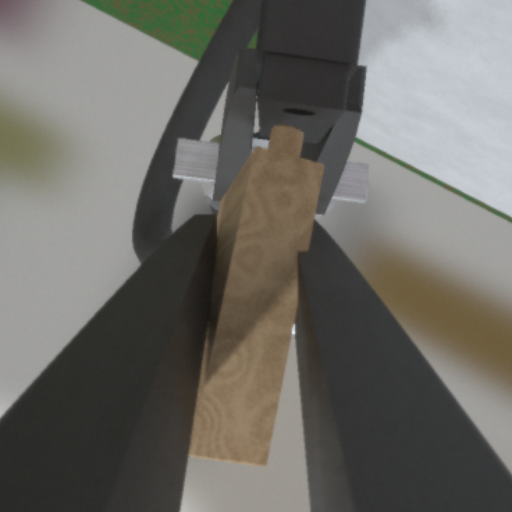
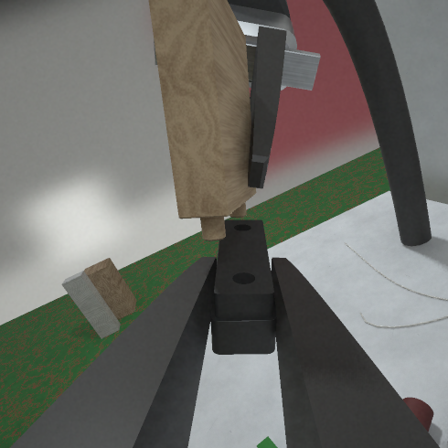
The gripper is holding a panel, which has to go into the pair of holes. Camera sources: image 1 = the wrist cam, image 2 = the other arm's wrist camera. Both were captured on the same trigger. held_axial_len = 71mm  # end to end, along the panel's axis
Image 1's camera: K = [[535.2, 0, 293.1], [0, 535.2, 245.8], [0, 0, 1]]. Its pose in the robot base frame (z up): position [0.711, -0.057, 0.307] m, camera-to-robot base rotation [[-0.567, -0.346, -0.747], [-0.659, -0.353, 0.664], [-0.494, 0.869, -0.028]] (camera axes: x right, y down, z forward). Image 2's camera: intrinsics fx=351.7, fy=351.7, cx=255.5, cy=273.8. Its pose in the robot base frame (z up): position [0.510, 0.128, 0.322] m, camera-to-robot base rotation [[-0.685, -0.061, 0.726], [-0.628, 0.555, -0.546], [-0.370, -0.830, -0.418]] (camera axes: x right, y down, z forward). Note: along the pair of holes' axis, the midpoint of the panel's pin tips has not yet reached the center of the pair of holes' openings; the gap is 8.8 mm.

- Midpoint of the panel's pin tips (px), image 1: [268, 155]
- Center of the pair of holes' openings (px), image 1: [293, 126]
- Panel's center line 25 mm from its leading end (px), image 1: [249, 246]
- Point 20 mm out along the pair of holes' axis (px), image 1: [284, 199]
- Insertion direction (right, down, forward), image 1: [0.12, -0.99, -0.07]
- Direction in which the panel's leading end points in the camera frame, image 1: [0.19, -0.97, 0.14]
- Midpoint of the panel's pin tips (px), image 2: [228, 226]
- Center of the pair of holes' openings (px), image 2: [243, 249]
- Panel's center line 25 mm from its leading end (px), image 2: [221, 157]
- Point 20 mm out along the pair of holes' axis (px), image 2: [243, 199]
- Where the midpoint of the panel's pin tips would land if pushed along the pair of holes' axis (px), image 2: [228, 246]
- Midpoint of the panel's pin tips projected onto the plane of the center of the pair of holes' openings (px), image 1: [272, 121]
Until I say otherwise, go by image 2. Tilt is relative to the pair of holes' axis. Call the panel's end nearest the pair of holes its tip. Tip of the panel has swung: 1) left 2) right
2
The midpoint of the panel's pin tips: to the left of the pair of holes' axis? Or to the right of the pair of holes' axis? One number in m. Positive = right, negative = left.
-0.006
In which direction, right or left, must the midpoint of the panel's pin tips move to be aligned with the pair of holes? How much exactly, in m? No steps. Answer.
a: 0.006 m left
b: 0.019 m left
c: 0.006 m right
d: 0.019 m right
c
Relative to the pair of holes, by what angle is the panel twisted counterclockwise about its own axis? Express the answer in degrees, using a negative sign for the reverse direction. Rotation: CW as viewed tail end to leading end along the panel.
-9.5
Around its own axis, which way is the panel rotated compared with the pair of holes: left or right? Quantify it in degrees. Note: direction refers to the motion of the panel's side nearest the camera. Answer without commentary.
Left, 9.5°
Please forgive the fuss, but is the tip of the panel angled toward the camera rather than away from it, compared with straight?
Yes
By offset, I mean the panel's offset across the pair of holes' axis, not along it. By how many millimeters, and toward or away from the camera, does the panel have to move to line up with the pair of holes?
2 mm toward the camera.
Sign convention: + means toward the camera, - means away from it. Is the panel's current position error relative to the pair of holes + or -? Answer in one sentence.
The error is -.
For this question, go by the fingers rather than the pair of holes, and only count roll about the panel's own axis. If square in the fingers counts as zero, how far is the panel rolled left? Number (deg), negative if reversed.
+11.0
